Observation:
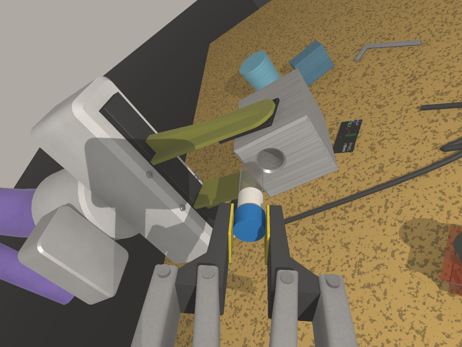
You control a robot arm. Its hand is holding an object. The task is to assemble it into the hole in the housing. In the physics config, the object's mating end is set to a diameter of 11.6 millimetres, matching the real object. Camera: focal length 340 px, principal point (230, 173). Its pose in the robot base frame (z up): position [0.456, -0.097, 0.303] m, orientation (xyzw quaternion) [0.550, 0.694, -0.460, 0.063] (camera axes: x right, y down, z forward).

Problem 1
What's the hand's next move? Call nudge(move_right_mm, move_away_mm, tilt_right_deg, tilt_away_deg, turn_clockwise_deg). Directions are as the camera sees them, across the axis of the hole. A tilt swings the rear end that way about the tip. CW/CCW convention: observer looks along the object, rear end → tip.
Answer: nudge(9.6, -5.6, 0, 0, 0)
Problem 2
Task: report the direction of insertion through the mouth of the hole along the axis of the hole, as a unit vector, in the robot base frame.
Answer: [-0.87, -0.48, -0.13]
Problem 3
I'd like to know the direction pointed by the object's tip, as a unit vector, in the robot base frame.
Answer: [-0.87, -0.48, -0.13]
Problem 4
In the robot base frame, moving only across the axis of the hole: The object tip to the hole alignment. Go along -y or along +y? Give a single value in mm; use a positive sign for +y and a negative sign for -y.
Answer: 10
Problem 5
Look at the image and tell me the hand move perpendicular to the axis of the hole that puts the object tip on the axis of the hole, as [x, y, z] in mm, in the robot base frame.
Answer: [-5.3, 9.7, -0.5]
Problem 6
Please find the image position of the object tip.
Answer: (251, 169)
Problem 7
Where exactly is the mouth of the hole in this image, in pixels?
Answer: (270, 160)
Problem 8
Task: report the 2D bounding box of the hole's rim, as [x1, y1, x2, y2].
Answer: [257, 149, 284, 171]
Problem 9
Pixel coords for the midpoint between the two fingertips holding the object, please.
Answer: (249, 219)
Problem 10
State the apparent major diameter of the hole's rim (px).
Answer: 27 px
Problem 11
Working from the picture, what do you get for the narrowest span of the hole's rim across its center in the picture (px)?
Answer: 21 px
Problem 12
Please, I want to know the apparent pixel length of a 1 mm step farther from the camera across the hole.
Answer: 1.6
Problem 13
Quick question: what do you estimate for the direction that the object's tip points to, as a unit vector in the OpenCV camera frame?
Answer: [0.07, -0.63, 0.77]
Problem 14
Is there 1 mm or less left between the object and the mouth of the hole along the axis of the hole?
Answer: Yes
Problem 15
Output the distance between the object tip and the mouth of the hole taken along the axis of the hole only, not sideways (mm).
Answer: 0 mm
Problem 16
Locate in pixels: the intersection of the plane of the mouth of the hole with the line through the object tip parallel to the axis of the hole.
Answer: (251, 169)
